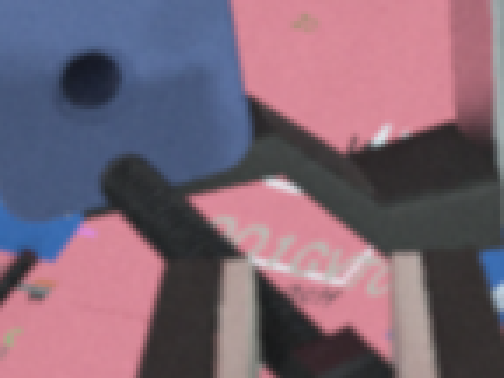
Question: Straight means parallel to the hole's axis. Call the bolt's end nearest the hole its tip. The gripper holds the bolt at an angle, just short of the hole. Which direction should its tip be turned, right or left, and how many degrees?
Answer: Right, 11 degrees
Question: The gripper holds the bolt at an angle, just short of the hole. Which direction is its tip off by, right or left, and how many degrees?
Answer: Left, 11 degrees
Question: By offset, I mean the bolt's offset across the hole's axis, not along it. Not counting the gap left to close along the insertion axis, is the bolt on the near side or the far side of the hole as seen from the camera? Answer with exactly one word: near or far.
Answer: far
